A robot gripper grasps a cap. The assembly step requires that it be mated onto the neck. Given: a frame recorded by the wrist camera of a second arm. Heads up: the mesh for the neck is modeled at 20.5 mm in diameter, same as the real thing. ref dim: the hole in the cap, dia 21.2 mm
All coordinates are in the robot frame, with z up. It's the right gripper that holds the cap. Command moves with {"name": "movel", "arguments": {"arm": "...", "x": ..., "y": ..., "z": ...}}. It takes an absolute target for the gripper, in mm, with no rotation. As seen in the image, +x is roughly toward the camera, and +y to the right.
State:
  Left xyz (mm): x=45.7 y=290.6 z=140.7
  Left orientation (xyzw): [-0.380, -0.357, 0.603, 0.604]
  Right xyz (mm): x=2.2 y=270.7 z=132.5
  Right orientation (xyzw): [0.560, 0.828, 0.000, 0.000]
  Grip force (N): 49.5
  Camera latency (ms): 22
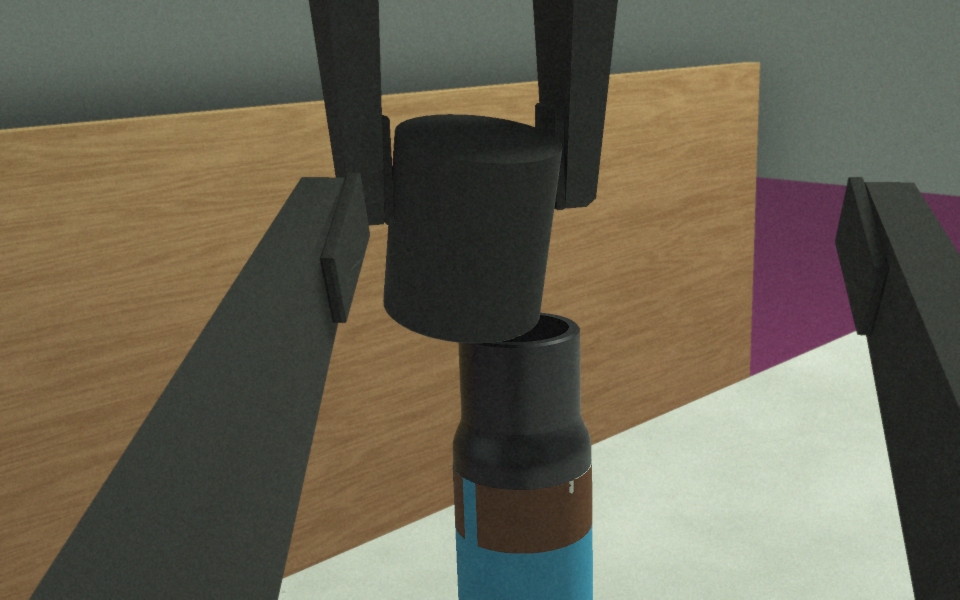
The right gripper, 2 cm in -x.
{"name": "movel", "arguments": {"arm": "right", "x": -17.8, "y": 270.7, "z": 132.5}}

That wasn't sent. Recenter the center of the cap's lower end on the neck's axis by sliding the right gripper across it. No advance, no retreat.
{"name": "movel", "arguments": {"arm": "right", "x": -0.8, "y": 279.9, "z": 132.5}}
